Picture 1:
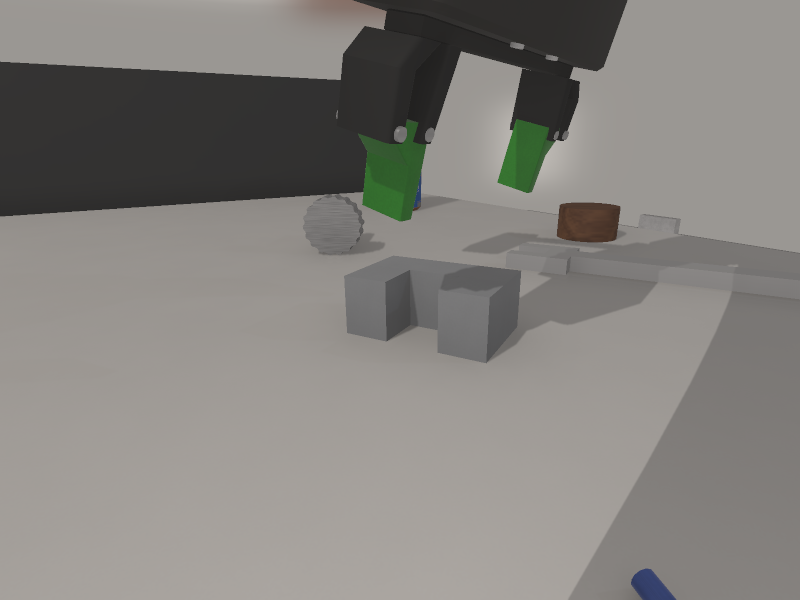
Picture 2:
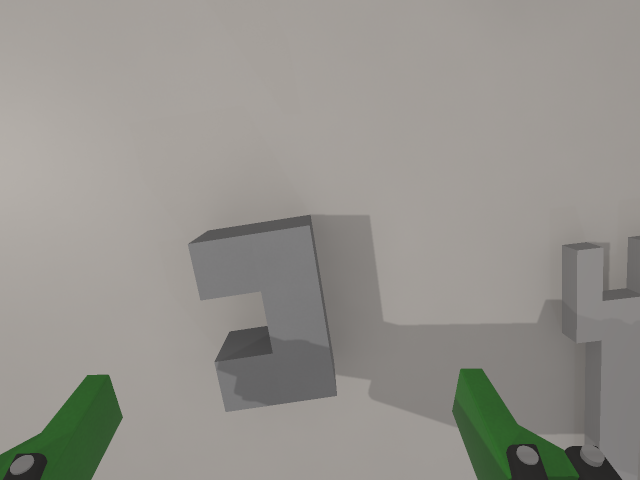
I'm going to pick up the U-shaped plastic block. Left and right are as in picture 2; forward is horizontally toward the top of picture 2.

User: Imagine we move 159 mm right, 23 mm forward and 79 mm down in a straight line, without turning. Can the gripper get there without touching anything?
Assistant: No
